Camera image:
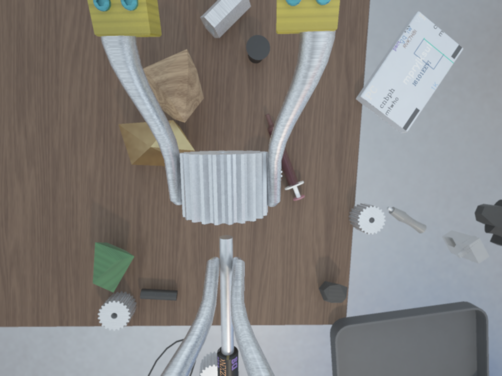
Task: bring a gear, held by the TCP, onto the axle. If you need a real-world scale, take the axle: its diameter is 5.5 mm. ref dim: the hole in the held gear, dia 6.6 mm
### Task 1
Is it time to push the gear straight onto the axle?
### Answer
Not yet. Move the gear 4.1 mm away from the viewer. Then slide it straight on.
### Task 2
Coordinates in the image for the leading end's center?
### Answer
[225, 212]
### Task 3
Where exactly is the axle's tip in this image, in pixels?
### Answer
[226, 237]
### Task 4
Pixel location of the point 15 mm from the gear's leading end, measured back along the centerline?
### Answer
[224, 174]
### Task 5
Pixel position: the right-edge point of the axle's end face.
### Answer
[232, 237]
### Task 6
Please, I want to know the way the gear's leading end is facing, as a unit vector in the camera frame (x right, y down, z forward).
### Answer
[0.01, 0.99, 0.17]
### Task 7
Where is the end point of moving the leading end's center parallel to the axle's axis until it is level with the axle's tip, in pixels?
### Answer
[226, 240]
